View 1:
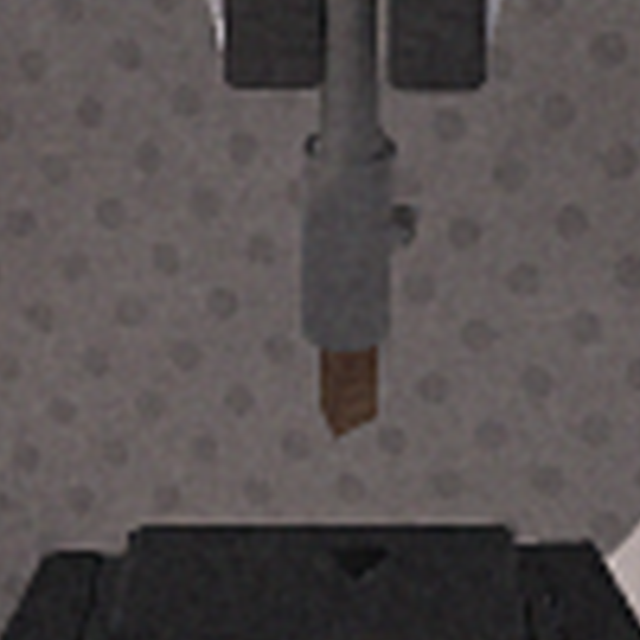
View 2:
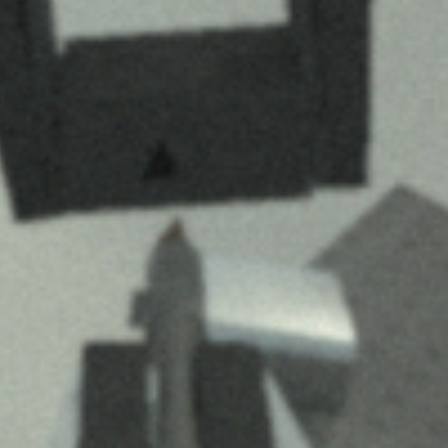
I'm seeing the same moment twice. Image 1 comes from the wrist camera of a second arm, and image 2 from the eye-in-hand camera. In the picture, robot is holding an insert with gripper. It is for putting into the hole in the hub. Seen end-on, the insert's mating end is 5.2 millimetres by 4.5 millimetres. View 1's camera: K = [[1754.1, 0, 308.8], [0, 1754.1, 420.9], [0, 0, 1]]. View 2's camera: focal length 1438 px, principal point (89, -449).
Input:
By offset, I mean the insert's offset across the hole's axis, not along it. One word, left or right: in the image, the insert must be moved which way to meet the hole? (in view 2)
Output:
left

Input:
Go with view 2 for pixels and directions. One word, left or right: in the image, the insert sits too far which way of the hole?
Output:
right

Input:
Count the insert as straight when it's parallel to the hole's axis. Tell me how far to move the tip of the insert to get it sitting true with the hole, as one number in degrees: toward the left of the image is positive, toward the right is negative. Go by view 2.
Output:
2°

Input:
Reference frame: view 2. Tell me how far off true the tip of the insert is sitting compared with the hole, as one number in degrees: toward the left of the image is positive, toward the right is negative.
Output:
-2°

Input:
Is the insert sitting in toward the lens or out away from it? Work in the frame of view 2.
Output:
out

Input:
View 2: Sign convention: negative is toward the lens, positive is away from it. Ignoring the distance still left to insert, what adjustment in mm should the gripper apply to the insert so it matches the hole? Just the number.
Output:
-4.2
